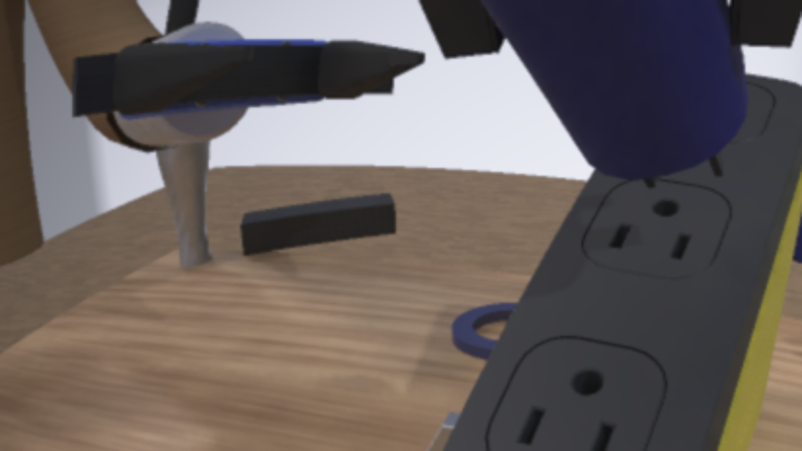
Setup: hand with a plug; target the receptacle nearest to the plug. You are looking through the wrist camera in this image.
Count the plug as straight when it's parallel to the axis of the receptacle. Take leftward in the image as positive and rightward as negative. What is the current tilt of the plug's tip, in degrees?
-15°

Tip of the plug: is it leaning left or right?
Right.

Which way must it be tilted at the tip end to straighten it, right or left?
left

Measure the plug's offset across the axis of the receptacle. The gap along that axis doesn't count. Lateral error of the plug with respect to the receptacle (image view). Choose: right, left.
Right

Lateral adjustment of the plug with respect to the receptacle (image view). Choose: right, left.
Left

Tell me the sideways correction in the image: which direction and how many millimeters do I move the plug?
Left, 6 mm

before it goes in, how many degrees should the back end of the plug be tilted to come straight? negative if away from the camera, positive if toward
-14°

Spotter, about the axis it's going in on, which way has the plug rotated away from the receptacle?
Counterclockwise

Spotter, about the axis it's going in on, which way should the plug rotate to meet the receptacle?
Clockwise
